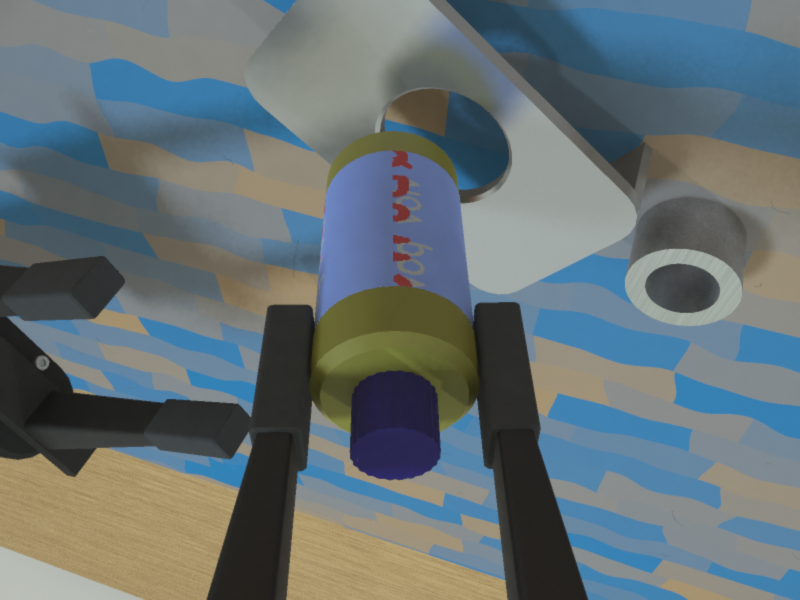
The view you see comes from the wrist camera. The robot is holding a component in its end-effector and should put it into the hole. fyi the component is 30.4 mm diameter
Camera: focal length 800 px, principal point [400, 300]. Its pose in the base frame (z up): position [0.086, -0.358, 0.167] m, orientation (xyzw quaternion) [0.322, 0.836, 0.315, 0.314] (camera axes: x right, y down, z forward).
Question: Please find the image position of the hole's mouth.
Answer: [442, 149]
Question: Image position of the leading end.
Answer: [392, 182]
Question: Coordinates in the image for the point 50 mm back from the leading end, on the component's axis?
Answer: [394, 339]
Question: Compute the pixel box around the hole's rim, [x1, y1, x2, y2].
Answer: [378, 91, 507, 200]
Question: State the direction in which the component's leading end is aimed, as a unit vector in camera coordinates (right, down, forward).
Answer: [-0.01, -0.70, 0.71]
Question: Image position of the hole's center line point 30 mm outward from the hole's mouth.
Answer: [402, 233]
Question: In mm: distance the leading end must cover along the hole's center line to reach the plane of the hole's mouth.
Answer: 13.8 mm
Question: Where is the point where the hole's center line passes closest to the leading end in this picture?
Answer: [424, 185]
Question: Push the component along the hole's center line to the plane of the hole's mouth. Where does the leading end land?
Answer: [410, 146]
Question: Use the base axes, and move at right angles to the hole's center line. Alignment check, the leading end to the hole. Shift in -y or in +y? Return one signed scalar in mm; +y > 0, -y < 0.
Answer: +5.4
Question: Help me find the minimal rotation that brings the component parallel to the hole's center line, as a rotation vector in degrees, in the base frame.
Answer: [11, 17, 0]
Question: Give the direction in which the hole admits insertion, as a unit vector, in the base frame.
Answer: [0.00, 0.00, -1.00]
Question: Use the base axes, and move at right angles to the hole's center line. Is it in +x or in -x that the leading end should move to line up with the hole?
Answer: -x
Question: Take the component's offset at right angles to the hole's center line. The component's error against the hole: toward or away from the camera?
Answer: Away
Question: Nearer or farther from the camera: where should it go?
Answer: nearer
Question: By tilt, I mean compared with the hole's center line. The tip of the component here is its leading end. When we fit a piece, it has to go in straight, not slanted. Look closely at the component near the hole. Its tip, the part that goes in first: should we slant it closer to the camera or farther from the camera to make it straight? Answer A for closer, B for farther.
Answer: A
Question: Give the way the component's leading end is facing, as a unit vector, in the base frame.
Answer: [0.29, -0.19, -0.94]
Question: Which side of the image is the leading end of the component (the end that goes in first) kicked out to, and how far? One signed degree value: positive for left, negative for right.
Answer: 16°
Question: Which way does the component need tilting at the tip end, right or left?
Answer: Right
